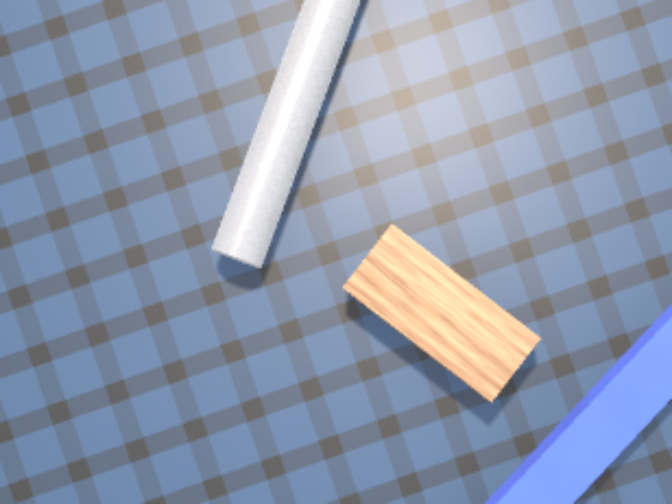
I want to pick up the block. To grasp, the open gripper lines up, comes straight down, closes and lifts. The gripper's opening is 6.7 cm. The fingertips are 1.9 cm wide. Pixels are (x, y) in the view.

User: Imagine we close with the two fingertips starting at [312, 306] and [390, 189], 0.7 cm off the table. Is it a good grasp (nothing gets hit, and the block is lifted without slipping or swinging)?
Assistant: No.
